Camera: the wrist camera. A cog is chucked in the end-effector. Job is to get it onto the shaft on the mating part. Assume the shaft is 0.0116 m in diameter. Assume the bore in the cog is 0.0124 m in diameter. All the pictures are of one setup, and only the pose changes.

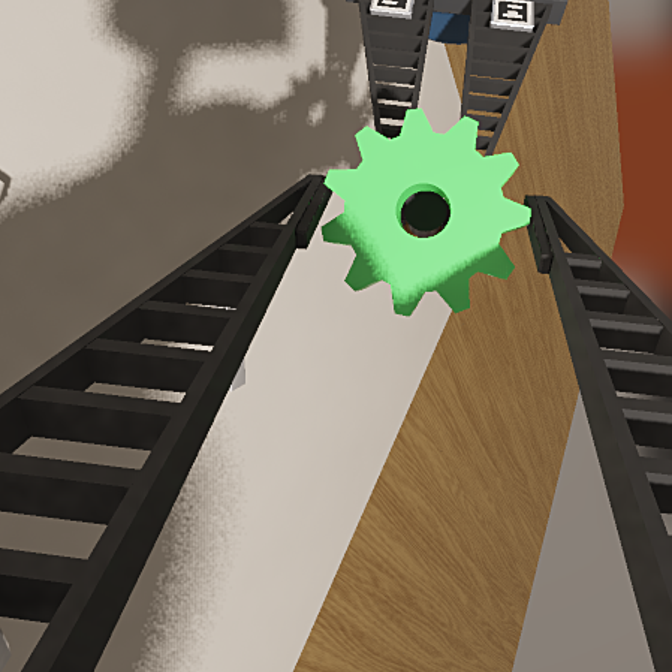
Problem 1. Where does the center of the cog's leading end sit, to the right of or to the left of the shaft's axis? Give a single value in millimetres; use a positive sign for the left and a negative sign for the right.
0

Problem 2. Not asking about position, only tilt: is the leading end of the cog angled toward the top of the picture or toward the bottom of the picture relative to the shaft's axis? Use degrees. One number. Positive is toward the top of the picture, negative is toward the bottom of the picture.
-1.2

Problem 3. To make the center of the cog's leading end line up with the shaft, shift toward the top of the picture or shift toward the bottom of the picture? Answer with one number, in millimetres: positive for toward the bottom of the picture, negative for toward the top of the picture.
-2

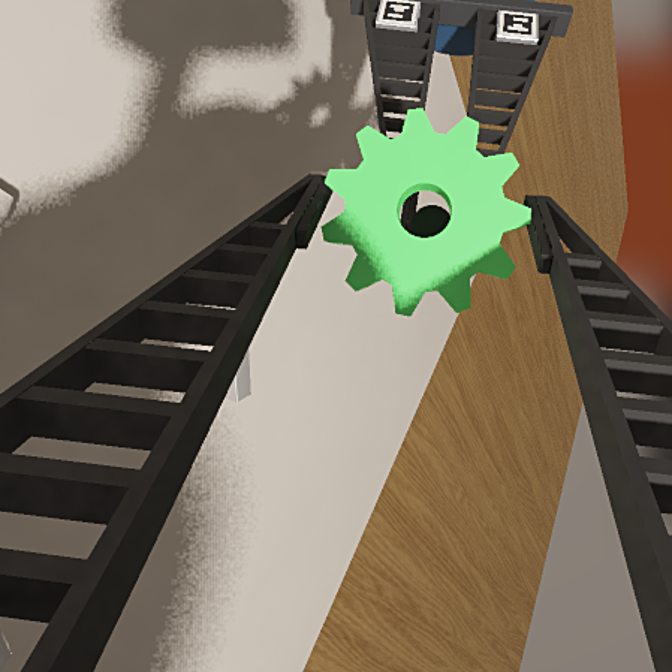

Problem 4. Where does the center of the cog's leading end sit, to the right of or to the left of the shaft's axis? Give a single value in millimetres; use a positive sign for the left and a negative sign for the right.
2

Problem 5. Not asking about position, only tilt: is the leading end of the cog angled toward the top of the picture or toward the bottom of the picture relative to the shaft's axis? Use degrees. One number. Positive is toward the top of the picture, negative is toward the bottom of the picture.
-0.8

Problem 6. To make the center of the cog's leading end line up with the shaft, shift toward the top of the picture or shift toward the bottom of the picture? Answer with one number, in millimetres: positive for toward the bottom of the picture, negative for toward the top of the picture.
2

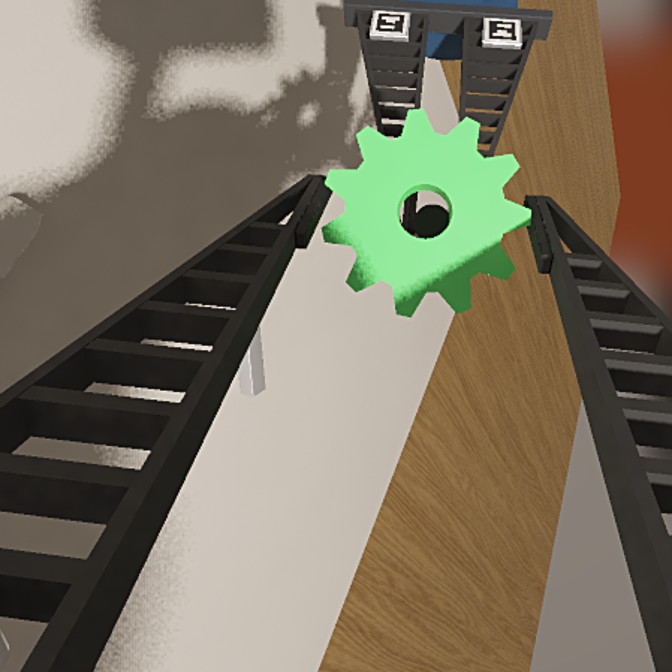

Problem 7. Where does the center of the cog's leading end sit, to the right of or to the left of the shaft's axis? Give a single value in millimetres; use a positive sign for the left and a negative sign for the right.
3

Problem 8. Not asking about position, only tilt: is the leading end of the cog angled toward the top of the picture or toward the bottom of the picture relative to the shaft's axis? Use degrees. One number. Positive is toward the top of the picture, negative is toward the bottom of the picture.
0.0

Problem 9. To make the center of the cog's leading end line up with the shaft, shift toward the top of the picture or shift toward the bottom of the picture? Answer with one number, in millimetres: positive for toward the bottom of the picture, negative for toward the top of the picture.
0

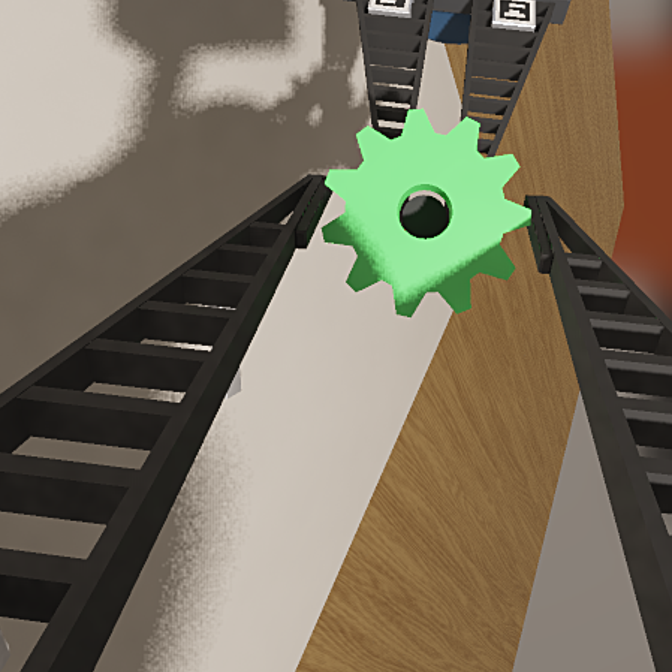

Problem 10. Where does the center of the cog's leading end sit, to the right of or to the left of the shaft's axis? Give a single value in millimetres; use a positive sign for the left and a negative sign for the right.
0

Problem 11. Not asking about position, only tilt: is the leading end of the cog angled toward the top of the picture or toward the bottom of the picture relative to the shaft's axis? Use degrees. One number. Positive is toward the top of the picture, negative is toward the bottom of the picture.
0.0

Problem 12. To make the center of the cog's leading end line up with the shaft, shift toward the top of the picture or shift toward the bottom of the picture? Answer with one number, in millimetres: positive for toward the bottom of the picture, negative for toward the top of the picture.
0

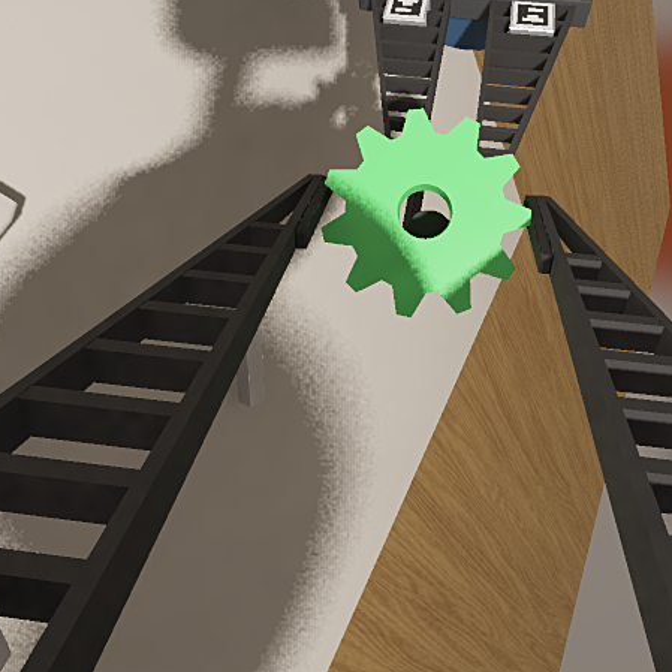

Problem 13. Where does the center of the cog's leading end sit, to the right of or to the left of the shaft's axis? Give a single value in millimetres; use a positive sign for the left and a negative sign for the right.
1

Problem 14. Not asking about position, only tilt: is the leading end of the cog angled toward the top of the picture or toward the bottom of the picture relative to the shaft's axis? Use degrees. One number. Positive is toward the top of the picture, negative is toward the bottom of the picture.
0.2

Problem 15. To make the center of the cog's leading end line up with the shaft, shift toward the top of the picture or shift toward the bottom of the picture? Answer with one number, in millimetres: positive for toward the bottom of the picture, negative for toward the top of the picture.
4

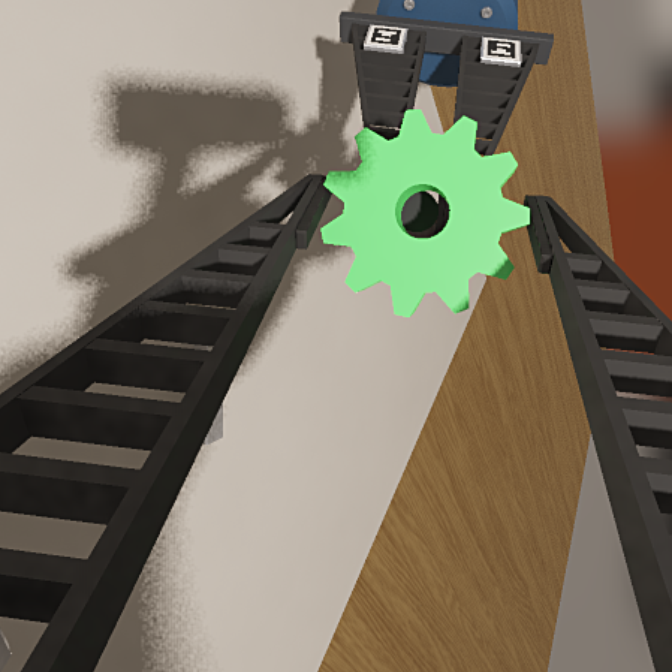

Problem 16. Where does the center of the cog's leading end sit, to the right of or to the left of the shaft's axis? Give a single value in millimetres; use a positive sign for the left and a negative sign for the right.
-2

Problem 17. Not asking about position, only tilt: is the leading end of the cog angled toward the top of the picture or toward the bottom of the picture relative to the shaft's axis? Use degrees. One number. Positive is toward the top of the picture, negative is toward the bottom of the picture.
8.4

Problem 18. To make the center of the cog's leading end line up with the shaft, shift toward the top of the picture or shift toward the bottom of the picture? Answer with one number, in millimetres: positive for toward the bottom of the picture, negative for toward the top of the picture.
-3
